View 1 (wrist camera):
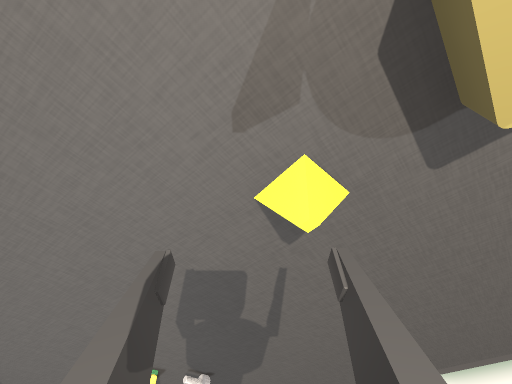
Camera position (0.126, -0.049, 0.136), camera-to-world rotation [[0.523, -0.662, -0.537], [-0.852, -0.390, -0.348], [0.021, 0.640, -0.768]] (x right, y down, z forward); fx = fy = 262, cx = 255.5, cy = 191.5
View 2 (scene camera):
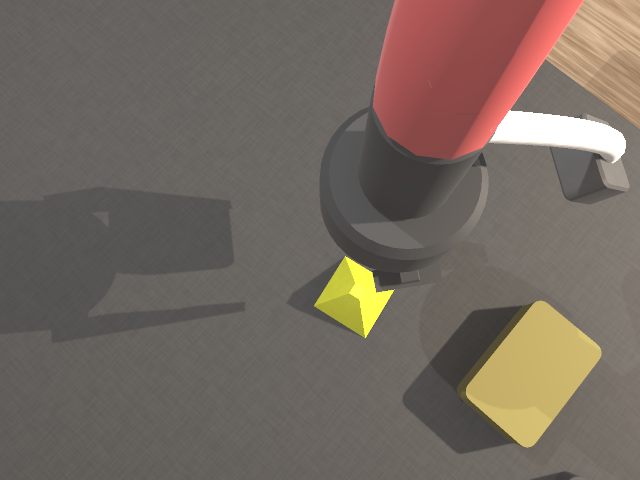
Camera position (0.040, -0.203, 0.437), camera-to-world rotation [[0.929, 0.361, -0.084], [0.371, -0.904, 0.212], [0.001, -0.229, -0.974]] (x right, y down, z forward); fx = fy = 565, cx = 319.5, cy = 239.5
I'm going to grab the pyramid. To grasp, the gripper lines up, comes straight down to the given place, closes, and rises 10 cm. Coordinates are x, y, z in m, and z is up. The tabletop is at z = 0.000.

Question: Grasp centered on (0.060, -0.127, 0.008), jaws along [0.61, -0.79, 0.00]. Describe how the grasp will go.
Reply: It slips out of the fingers as they lift.
